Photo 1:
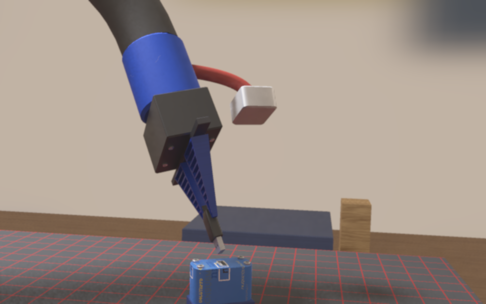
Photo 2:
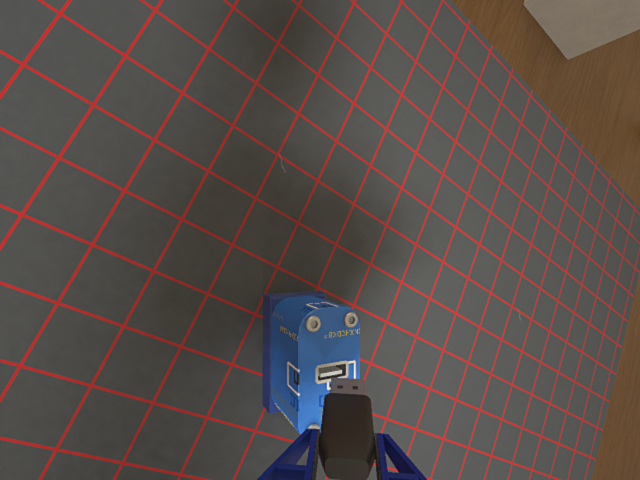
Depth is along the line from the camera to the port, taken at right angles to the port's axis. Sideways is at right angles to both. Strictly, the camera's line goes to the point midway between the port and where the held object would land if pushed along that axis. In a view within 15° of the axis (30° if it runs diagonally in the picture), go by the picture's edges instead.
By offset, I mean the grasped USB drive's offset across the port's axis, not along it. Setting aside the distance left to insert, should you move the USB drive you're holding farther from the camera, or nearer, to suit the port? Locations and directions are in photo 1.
Farther

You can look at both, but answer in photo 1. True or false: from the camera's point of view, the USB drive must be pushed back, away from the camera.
True

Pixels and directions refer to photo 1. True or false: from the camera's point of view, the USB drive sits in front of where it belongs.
True

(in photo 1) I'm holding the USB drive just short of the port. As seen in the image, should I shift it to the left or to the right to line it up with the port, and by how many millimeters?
To the right, 1 mm

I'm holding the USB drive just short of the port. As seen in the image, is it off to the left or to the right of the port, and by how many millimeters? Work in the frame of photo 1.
To the left, 1 mm

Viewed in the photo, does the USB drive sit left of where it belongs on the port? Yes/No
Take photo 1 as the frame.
Yes

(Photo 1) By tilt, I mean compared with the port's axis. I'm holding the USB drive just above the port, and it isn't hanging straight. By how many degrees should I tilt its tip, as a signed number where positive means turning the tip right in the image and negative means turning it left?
-21°

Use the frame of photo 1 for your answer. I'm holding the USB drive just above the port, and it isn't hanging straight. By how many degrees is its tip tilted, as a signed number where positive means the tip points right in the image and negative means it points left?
21°

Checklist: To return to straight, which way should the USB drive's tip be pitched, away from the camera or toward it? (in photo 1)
The tip should be pitched 28° away from the camera.

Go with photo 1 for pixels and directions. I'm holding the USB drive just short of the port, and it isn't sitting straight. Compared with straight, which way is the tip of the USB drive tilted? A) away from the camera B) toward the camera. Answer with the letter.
B
